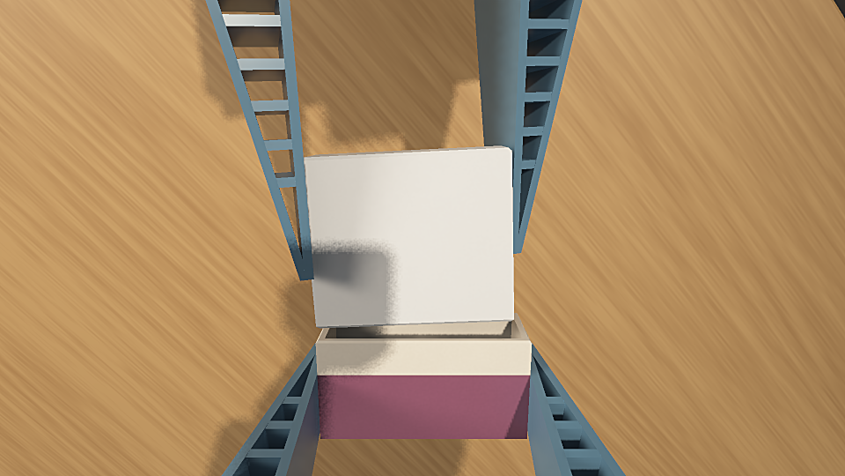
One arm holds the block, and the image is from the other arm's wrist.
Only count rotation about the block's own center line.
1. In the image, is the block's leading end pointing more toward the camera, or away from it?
away
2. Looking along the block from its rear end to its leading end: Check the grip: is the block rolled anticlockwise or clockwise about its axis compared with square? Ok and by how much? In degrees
clockwise, 18°
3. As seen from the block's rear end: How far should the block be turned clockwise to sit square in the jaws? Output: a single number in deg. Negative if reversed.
-18
